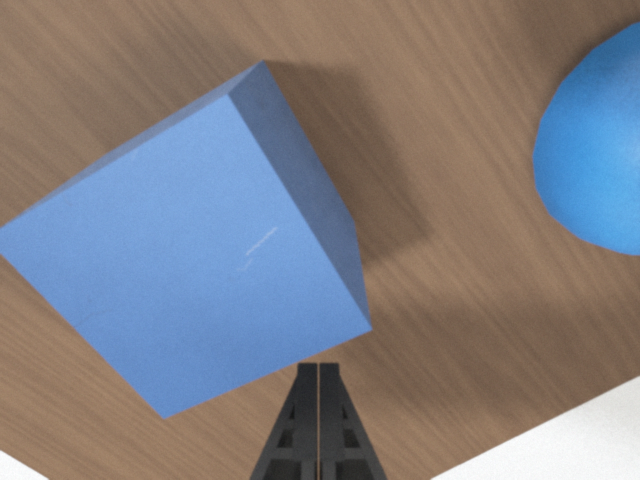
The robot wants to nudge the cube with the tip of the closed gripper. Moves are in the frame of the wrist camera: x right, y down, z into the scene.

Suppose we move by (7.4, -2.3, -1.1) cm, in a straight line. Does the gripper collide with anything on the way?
No.
